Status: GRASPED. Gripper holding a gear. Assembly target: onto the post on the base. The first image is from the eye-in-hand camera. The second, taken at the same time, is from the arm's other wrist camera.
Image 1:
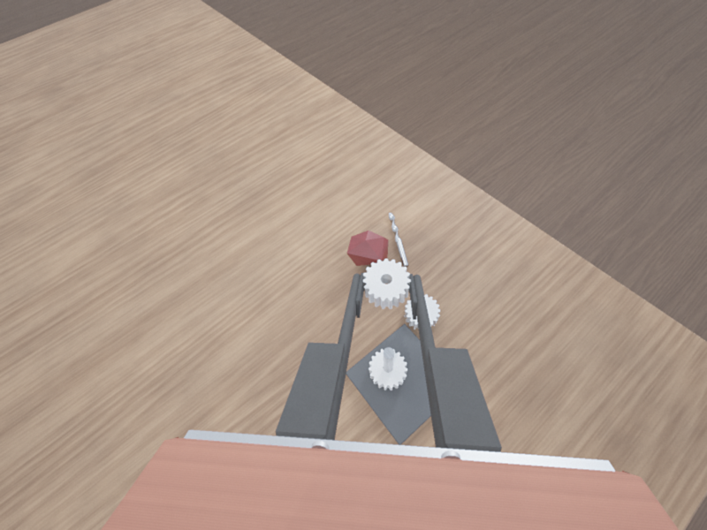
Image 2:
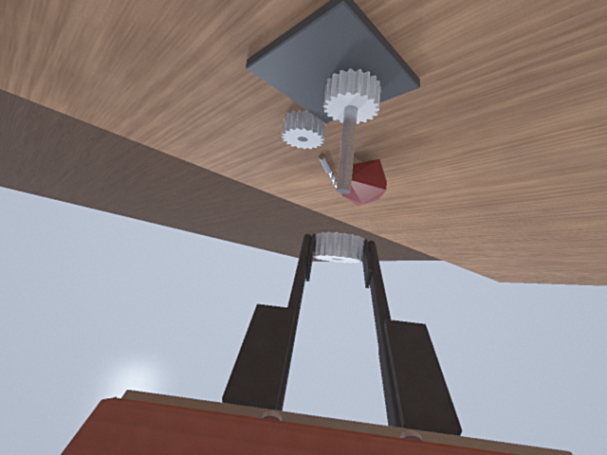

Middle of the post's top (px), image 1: x=388, y=352
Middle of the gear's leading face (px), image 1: x=386, y=288
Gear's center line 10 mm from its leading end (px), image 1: x=386, y=281
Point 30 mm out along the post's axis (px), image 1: x=389, y=339
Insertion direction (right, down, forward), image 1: [0.09, 0.49, 0.87]
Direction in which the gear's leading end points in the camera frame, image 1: [0.09, 0.50, 0.86]
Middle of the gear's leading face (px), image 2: x=339, y=237
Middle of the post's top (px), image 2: x=343, y=191
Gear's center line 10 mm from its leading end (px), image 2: x=338, y=254
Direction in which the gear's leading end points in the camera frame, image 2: [0.11, -0.97, 0.20]
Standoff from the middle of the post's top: 15 mm
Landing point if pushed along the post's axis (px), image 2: x=342, y=212
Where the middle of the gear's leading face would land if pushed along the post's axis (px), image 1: x=386, y=297

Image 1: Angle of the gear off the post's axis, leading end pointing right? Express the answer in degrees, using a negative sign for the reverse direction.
0

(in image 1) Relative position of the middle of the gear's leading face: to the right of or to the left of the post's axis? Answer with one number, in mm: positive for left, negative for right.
3

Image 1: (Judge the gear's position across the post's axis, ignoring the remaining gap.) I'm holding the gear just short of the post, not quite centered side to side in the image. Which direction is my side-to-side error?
Leftward.

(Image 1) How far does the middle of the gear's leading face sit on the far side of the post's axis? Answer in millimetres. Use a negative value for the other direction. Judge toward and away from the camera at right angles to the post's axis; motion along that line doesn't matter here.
37
